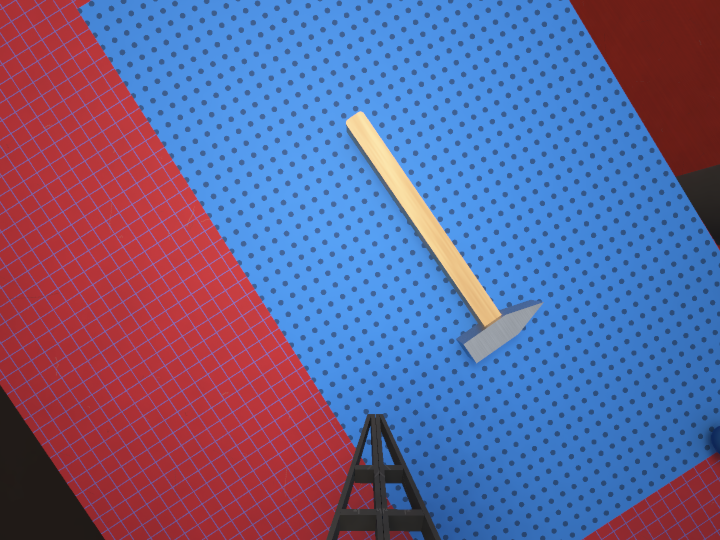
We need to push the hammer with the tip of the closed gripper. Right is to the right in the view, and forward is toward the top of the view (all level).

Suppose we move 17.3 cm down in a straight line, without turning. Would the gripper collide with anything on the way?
Yes
